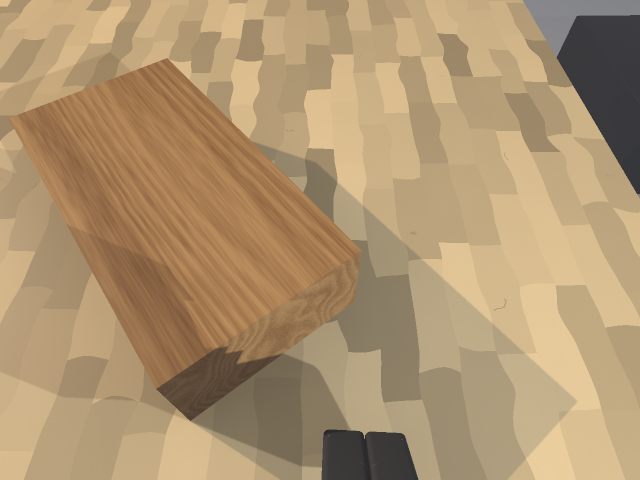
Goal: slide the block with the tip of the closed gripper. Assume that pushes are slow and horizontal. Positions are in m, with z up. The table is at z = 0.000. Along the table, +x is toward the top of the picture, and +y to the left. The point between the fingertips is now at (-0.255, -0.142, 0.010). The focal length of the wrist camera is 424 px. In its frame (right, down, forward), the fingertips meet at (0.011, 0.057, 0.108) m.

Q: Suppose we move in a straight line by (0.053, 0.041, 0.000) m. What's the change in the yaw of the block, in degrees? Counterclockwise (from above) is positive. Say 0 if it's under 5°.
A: 0
